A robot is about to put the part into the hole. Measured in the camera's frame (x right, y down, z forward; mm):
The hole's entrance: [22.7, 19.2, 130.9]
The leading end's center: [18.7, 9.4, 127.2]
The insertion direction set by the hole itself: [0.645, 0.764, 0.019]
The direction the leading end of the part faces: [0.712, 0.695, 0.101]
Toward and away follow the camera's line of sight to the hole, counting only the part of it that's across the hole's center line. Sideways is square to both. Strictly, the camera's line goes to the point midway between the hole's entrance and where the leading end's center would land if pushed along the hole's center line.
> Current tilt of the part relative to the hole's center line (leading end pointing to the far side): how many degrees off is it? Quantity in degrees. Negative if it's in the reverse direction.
+5
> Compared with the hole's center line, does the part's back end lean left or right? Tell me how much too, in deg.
Left, 5 degrees
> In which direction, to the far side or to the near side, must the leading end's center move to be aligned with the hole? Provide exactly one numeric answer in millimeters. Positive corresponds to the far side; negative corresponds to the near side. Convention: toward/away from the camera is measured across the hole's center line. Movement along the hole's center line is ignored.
+3.4
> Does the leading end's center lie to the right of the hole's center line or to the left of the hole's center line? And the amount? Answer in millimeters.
Right, 3.5 mm
